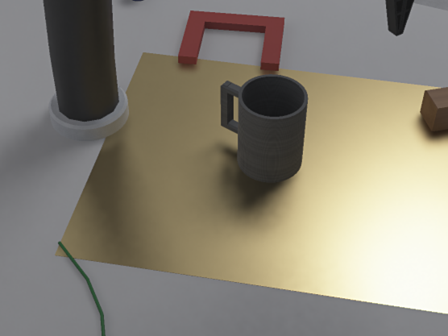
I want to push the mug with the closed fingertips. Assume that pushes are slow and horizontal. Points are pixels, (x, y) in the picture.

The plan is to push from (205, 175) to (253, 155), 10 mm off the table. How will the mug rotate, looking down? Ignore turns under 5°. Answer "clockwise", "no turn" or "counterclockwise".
no turn
